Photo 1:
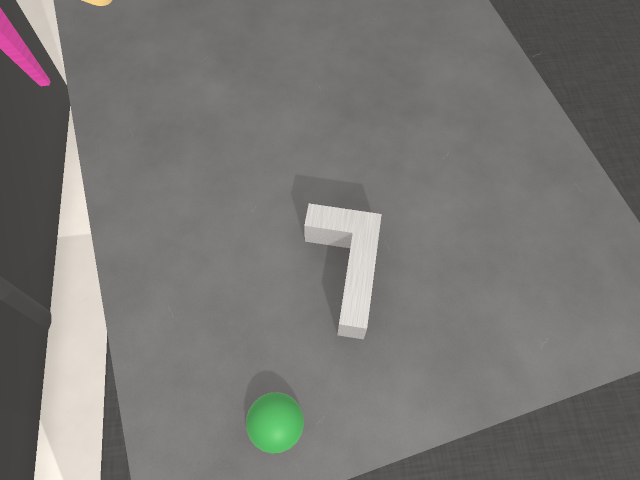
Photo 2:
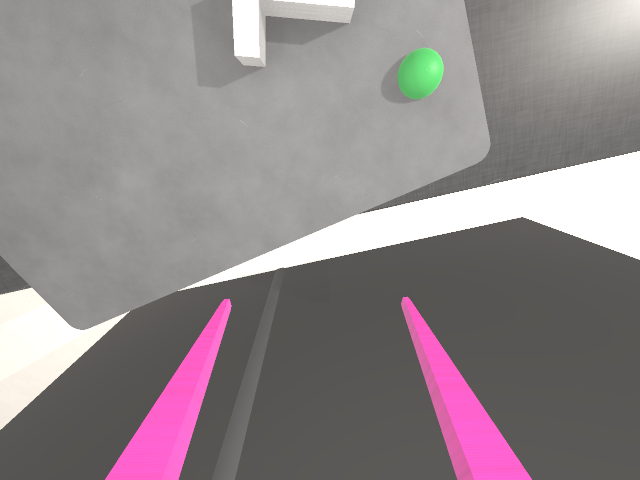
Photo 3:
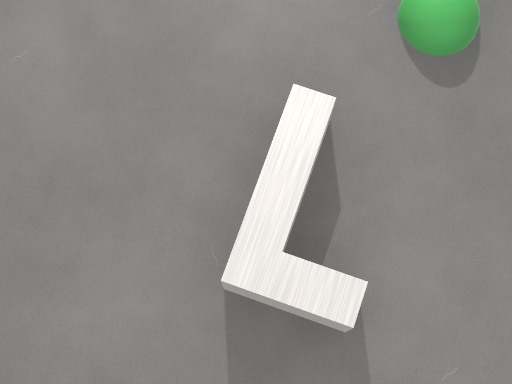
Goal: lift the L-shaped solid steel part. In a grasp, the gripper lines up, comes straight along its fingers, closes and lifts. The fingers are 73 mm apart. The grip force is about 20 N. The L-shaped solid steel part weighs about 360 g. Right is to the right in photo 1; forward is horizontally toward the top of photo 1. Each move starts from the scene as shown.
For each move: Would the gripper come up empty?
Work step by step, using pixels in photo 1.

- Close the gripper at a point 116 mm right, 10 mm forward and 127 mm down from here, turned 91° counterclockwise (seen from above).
Open fingertips: [241, 249] and [351, 258]
Their height above the table: 18 mm
Way in: a finger hits the L-shaped solid steel part at [355, 260].
Answer: Yes.

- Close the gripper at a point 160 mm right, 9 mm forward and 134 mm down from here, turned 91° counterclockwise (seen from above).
Open fingertips: [308, 255] and [417, 263]
Their height above the table: 11 mm
Way in: clear.
The fingers overlap it by 15 mm from their tips.
Width at the pads: 17 mm
Once gripped, the pads press on it head-on.
Weight: about 360 g
Center of mass: [350, 259]
The pads can hold that.
Answer: No.

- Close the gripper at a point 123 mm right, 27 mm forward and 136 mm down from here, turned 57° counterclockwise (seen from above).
Open fingertips: [267, 207] and [350, 266]
Their height above the table: 9 mm
Way in: a finger hits the L-shaped solid steel part at [347, 266].
Answer: Yes.

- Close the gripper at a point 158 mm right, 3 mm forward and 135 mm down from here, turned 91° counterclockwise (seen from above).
Open fingertips: [305, 263] and [415, 272]
Their height above the table: 10 mm
Way in: clear.
The fingers overlap it by 16 mm from their tips.
Width at the pads: 17 mm
Once gripped, the pads press on it head-on.
Weight: about 360 g
Center of mass: [350, 259]
The pads can hold that.
Answer: No.

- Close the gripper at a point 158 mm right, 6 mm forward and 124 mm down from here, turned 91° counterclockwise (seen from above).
Open fingertips: [305, 252] and [417, 261]
Their height above the table: 21 mm
Way in: clear.
The fingers overlap it by 4 mm from their tips.
Width at the pads: 17 mm
Once gripped, the pads press on it about 5° from head-on.
Weight: about 360 g
Center of mass: [350, 259]
The pads can hold that.
Answer: No.

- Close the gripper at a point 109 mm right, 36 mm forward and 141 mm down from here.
Open fingertips: [281, 277] and [293, 184]
Their height above the table: 3 mm
Way in: clear.
Between the pads: nothing. They close 11 mm to the side of it.
Answer: Yes.

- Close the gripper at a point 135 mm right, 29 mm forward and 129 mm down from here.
Open fingertips: [320, 280] and [329, 184]
Their height above the table: 15 mm
Way in: clear.
The fingers overlap it by 10 mm from their tips.
Width at the pads: 17 mm
Once gripped, the pads press on it head-on.
Weight: about 360 g
Center of mass: [350, 259]
The pads can hold that.
Answer: No.

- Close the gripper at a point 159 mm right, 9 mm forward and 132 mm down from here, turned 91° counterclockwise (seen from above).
Open fingertips: [306, 254] and [415, 263]
Their height above the table: 12 mm
Way in: clear.
The fingers overlap it by 13 mm from their tips.
Width at the pads: 17 mm
Once gripped, the pads press on it head-on.
Weight: about 360 g
Center of mass: [350, 259]
The pads can hold that.
Answer: No.
